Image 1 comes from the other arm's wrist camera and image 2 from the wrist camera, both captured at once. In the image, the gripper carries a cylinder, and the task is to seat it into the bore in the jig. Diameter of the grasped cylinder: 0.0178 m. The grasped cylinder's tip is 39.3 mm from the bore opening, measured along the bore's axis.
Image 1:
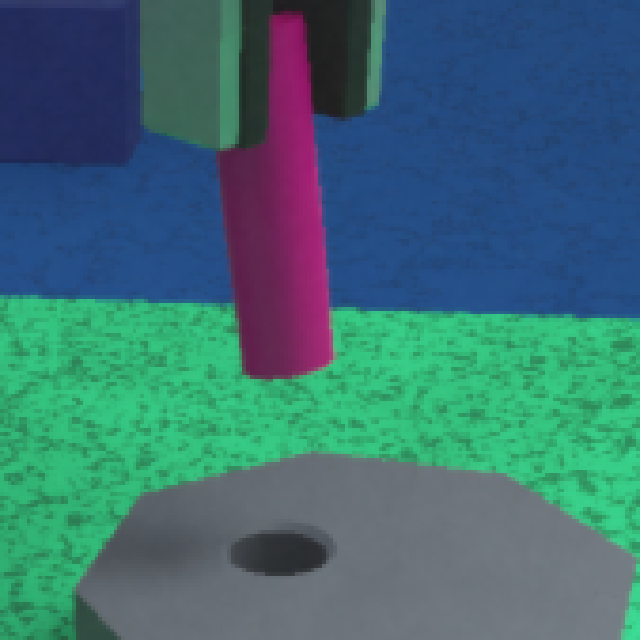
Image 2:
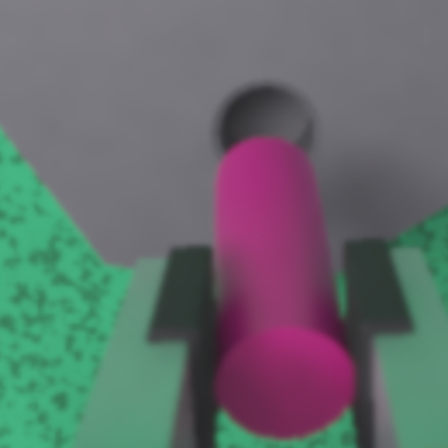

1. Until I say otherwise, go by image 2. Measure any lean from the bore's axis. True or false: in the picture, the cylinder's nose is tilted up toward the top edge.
True
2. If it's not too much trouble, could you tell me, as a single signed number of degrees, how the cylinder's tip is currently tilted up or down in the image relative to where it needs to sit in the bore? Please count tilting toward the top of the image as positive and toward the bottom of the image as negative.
+10°
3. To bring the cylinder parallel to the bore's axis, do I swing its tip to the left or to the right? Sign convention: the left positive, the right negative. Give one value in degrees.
-3
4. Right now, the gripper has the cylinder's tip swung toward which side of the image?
Left
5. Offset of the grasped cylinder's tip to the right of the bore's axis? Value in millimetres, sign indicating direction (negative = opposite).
0
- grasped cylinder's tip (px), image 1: [288, 364]
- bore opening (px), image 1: [278, 547]
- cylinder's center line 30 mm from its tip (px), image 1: [270, 200]
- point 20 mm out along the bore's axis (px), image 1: [282, 457]
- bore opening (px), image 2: [266, 135]
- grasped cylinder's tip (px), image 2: [266, 182]
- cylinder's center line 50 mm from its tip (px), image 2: [281, 344]
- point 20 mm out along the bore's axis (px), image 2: [266, 158]
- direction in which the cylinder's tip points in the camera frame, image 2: [-0.02, -0.46, 0.89]
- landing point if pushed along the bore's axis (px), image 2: [266, 132]
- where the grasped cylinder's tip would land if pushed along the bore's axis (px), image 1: [279, 548]
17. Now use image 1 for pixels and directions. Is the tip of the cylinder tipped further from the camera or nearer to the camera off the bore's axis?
nearer
